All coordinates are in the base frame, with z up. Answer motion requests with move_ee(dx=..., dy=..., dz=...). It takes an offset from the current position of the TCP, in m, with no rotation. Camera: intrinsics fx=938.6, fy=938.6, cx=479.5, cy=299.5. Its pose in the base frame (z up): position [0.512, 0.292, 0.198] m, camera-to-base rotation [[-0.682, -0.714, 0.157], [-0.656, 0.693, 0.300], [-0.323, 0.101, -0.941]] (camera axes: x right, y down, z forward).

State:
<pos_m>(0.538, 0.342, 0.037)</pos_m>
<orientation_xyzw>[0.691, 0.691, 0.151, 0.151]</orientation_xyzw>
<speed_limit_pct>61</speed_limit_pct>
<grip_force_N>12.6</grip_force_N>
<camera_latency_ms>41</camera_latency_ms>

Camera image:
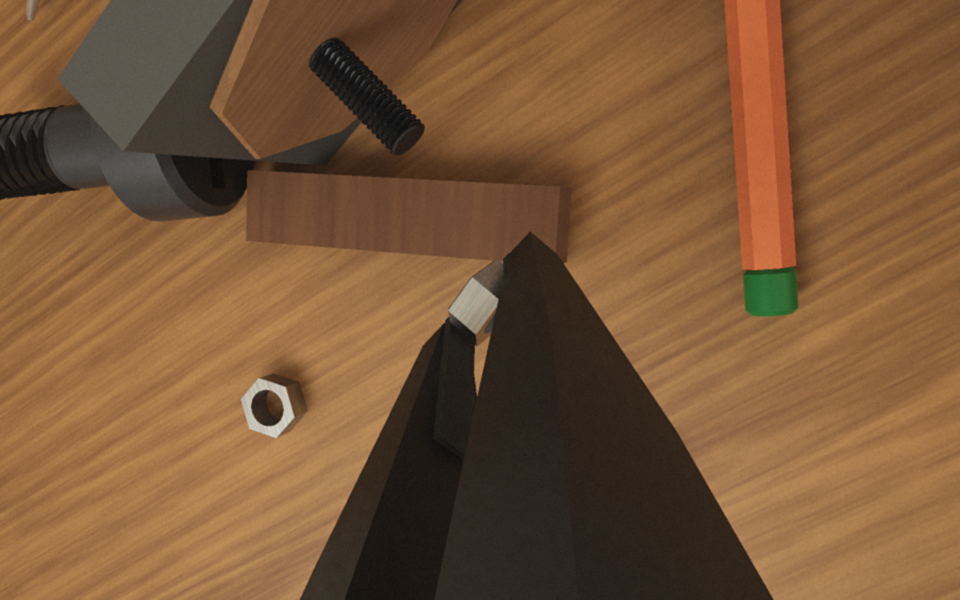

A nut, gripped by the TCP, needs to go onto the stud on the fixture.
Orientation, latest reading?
[0.691, 0.691, 0.151, 0.151]
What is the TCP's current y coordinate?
0.342
